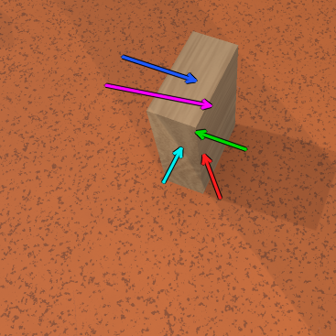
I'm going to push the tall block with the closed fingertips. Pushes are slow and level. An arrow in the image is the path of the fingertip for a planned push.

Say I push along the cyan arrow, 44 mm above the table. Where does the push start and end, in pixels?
From (163, 182) to (181, 148)

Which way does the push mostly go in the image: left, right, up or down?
up

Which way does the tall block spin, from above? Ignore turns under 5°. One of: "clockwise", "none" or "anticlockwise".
none
